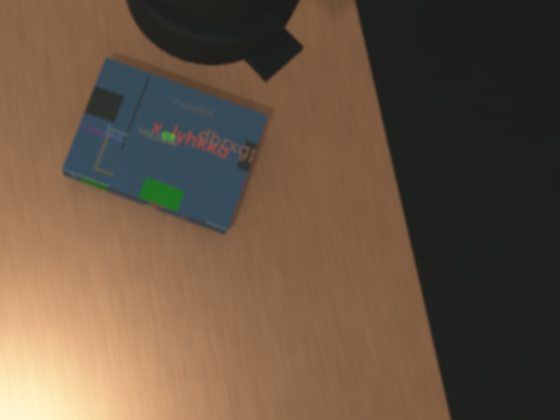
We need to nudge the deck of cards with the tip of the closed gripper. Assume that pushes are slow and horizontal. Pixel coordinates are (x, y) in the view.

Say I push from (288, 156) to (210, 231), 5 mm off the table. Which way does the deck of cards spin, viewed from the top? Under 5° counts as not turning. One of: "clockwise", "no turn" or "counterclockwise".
clockwise
